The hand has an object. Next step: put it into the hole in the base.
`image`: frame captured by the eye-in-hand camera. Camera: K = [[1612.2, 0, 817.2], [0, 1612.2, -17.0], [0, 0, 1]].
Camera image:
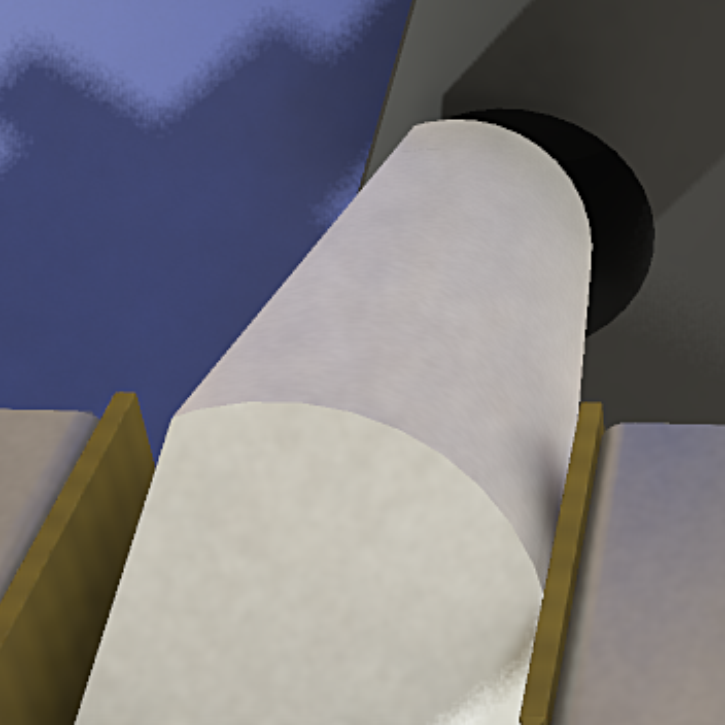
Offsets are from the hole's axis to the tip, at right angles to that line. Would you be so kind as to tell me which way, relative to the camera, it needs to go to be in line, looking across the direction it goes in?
Away from the camera
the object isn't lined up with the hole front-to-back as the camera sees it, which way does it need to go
back, away from the camera
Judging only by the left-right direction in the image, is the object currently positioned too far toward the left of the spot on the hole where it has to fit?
Yes
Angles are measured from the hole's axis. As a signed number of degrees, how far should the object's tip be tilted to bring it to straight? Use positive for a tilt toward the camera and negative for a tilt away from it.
+21°
